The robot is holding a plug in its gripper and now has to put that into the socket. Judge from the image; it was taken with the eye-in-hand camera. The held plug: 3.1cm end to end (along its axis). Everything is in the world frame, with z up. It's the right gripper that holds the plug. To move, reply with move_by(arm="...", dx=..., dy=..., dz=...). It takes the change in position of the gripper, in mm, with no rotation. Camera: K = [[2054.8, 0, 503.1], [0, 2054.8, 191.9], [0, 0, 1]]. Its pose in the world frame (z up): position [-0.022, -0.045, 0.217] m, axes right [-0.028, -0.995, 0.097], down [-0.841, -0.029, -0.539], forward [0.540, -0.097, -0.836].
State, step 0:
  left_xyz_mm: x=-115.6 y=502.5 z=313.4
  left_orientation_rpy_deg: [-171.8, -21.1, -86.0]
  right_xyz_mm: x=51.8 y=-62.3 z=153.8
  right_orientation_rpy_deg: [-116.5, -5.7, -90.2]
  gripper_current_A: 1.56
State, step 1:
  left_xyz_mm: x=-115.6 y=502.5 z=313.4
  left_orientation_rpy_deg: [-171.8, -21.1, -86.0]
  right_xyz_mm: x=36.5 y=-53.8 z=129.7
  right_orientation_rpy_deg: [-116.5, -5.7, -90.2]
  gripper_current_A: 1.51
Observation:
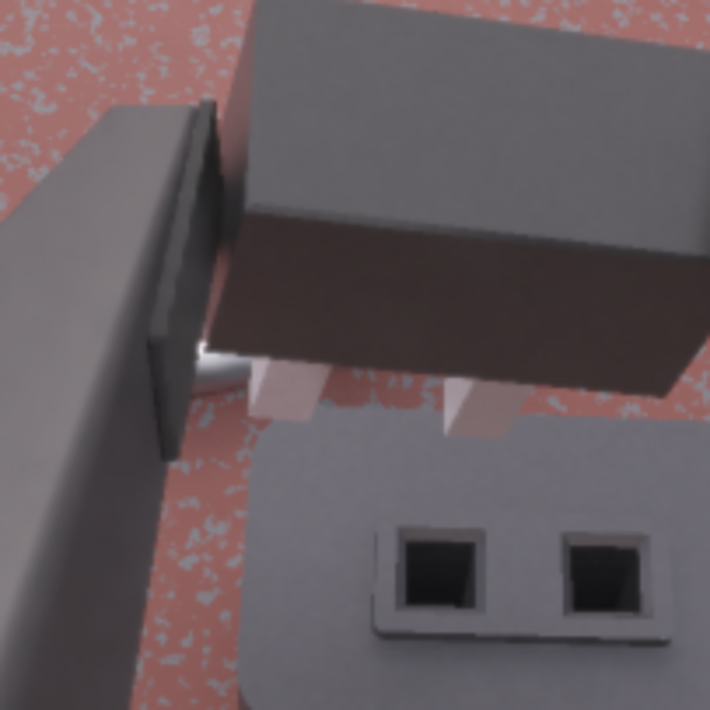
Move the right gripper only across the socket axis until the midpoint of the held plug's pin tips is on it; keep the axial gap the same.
move_by(arm="right", dx=-0.3, dy=-11.8, dz=0.0)
